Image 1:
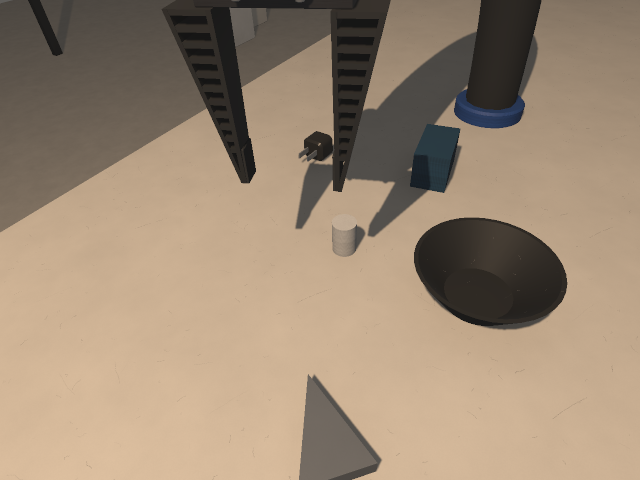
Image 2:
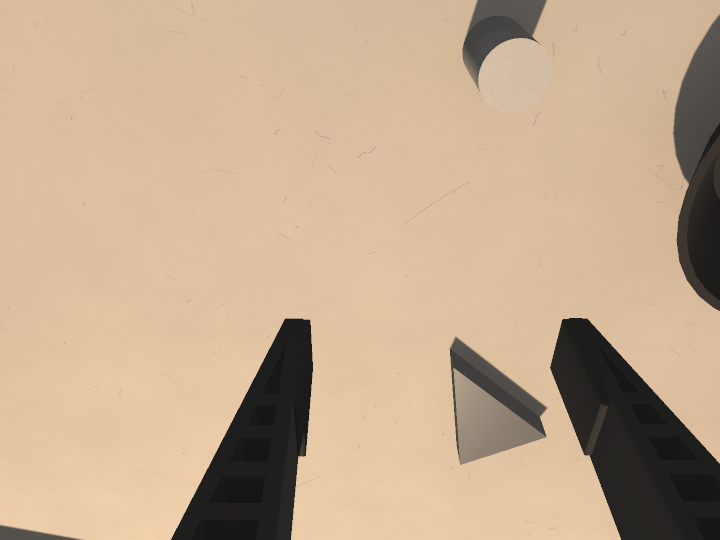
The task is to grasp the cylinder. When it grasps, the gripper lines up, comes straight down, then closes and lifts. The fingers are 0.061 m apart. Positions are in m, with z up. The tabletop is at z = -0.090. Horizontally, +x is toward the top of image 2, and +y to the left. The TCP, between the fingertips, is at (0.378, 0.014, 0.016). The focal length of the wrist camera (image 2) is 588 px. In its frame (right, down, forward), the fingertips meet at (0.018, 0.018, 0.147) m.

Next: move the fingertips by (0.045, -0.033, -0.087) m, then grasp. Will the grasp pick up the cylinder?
Yes

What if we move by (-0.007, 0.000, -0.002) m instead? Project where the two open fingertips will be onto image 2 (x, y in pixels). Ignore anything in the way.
(313, 357) and (548, 357)

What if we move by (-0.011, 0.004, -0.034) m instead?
(307, 297) and (505, 297)

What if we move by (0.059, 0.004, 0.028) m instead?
(256, 178) and (652, 178)

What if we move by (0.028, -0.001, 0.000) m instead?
(309, 249) and (582, 249)
